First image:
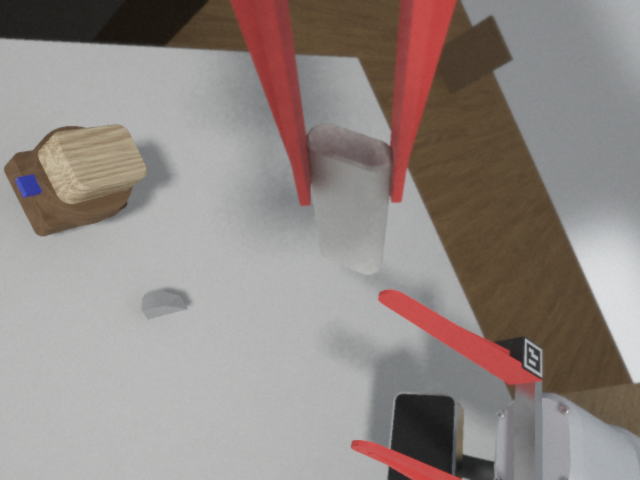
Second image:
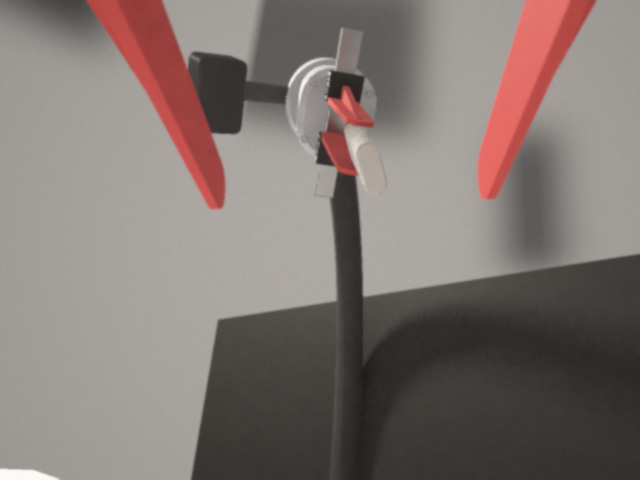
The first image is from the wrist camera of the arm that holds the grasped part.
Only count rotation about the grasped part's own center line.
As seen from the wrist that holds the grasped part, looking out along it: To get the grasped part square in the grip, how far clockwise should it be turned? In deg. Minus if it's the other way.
-26

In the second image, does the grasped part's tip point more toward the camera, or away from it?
toward

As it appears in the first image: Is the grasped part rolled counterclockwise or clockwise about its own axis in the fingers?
clockwise
